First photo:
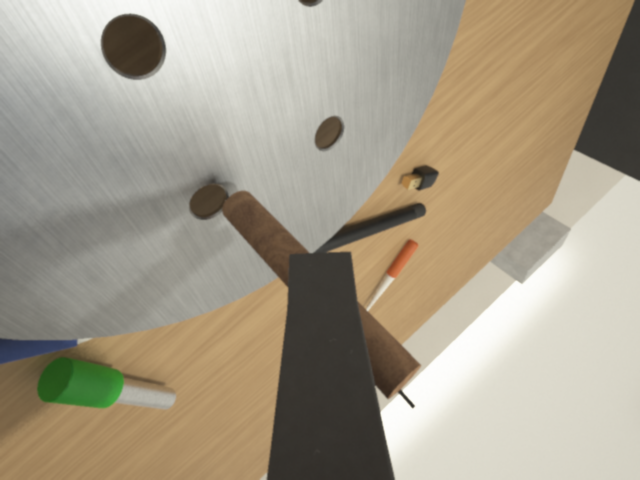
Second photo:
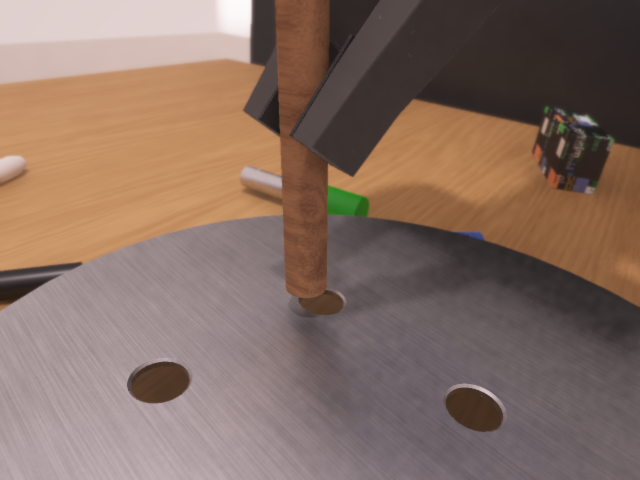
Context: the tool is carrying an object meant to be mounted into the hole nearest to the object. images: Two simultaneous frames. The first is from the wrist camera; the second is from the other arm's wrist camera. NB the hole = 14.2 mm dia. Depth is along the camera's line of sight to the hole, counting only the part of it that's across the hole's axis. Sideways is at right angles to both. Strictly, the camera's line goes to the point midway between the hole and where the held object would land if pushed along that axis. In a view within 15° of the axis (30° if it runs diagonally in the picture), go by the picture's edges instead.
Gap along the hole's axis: 0.81 cm
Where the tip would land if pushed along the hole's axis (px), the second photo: x=304, y=307
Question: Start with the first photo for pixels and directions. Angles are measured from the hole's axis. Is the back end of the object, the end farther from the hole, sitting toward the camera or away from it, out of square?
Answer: Away from it
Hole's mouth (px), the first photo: x=209, y=202
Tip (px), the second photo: x=306, y=286
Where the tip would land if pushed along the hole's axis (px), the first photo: x=227, y=193
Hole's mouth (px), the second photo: x=322, y=300
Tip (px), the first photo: x=237, y=205
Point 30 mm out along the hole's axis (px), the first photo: x=250, y=251
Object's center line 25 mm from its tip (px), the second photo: x=305, y=211
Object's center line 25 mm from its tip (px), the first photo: x=278, y=248
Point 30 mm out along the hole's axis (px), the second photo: x=331, y=216
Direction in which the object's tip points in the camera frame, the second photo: [0.00, 0.88, 0.47]
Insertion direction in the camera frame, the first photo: [-0.60, -0.59, 0.54]
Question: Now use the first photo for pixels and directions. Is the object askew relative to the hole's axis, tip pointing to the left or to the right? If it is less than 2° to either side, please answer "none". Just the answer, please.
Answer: none
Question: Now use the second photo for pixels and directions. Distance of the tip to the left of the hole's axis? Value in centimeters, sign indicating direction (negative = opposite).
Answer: 0.54
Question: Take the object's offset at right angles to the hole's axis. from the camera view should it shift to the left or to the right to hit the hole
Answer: to the right
